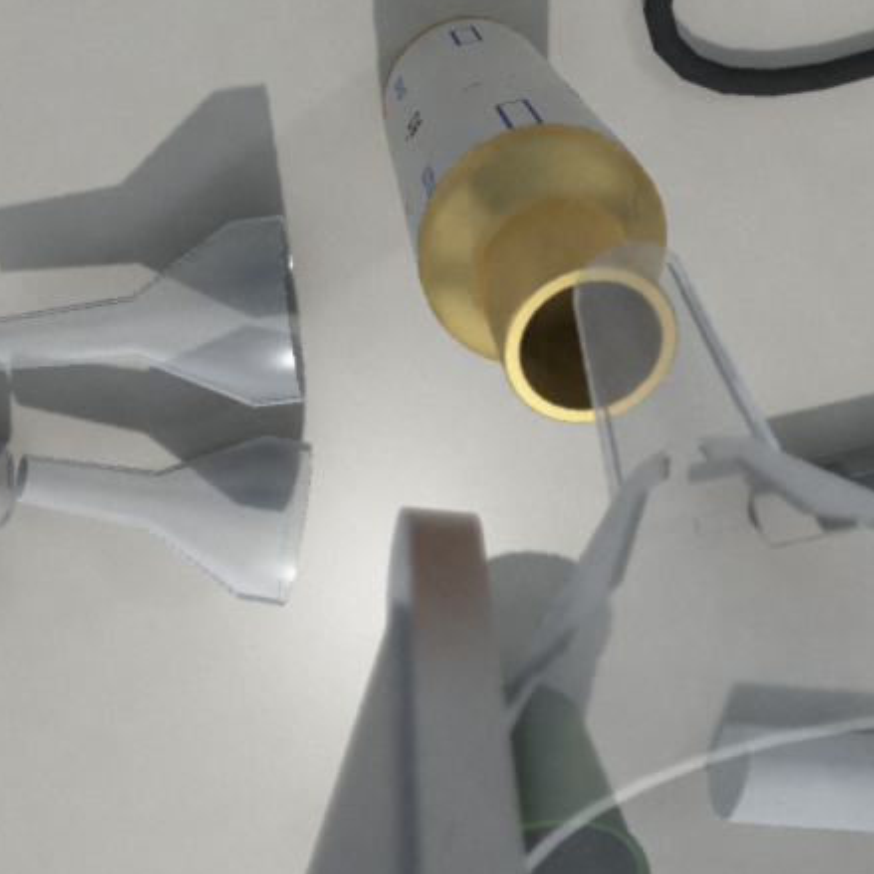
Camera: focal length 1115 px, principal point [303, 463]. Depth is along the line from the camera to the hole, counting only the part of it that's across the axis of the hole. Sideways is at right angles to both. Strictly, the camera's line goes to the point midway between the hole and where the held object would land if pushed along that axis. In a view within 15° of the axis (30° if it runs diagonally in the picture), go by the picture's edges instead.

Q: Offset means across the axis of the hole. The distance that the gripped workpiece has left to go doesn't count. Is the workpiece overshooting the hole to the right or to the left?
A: right
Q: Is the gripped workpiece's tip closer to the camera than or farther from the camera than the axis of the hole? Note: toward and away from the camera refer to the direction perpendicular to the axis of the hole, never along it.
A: Closer
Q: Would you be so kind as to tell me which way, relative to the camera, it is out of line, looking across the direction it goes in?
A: Toward the camera
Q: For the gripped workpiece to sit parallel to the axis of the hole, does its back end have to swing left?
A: No
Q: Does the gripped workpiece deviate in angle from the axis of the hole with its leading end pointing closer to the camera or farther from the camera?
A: Closer
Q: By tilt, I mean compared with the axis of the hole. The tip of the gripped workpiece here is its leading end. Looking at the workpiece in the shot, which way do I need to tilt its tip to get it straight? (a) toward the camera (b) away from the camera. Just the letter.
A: b
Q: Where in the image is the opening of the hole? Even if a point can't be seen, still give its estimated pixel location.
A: [590, 347]
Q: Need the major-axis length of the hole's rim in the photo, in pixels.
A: 148 px
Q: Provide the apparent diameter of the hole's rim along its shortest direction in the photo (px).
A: 125 px
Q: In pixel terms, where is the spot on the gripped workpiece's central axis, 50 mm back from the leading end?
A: [784, 740]
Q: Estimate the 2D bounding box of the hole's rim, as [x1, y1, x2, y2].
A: [518, 280, 662, 410]
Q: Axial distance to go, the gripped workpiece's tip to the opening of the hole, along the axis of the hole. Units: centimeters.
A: 1.28 cm
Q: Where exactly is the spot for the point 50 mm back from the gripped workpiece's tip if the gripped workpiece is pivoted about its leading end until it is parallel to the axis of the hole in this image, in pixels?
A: [851, 628]
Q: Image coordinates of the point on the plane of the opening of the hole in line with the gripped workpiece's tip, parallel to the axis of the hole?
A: [598, 243]
